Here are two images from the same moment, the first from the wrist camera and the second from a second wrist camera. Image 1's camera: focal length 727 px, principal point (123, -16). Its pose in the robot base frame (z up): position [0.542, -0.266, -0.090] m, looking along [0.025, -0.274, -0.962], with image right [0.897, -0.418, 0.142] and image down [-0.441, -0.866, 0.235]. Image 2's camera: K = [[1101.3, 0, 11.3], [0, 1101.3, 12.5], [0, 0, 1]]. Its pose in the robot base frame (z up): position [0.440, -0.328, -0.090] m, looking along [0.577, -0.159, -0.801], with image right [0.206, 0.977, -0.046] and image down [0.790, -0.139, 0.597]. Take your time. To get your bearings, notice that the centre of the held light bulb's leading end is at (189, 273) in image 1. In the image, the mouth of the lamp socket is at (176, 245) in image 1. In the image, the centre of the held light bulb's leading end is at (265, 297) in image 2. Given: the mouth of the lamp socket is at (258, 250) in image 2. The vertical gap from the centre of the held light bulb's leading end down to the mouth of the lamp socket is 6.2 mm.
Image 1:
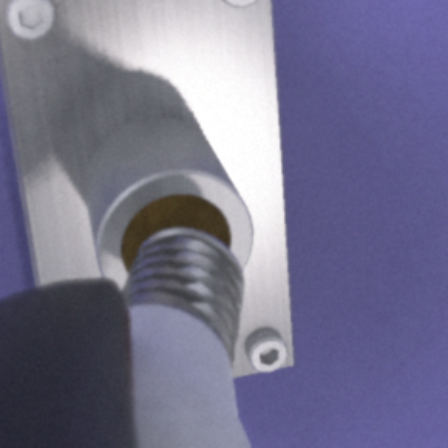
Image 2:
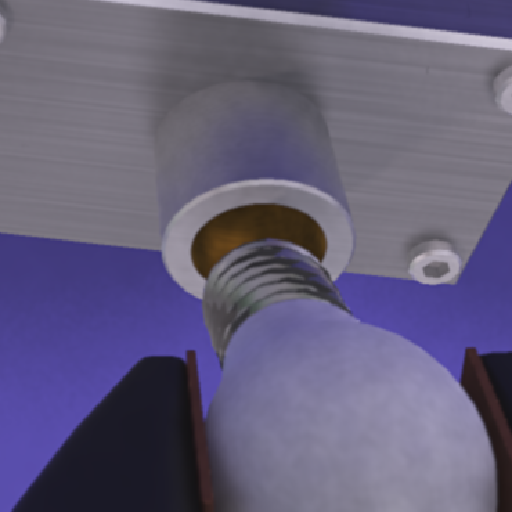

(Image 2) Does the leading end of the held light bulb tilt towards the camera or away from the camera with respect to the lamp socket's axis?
Away
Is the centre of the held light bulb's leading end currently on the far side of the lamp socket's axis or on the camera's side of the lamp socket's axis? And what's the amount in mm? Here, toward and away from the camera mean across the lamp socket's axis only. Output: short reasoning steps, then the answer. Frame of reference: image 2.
Image 2: leading end at (265, 297), lamp socket at (258, 250)
Image 1: leading end at (189, 273), lamp socket at (176, 245)
Let g be the gap along the axis, d the offset away from image 2's camera, and s the offset to the right in image 2
s ≈ -0.1 mm
In image 2 it looks 4.9 mm out along the axis: 0.76 g + 0.65 d = 4.9
In image 1 it looks 0.3 mm across the axis (right is positive): 0.99 d - 0.15 s = 0.3
Solving: g = 6.2 mm, d = 0.3 mm
Answer: Far side, 0.3 mm
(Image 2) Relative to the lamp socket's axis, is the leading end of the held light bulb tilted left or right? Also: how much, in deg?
Left, 8 deg
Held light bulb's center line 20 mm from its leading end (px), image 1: (150, 409)
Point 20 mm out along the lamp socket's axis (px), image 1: (217, 357)
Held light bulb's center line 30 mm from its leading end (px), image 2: (348, 476)
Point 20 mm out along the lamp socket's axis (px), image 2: (286, 412)
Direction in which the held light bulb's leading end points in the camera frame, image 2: [0.01, -0.22, 0.98]
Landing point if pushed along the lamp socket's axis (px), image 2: (258, 251)
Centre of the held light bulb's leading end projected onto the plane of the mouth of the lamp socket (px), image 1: (178, 244)
